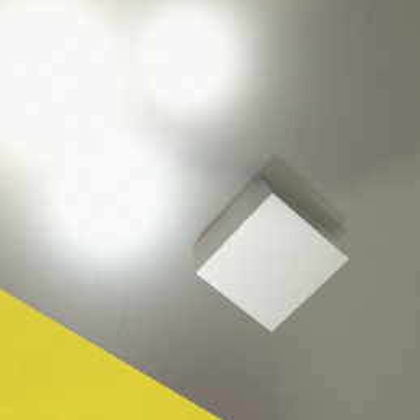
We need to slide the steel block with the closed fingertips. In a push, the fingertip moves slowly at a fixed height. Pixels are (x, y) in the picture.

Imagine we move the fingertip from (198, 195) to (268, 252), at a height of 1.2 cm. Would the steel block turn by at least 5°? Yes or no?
No

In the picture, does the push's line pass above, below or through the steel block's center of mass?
Through it

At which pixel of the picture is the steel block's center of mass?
(266, 253)

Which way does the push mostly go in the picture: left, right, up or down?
right
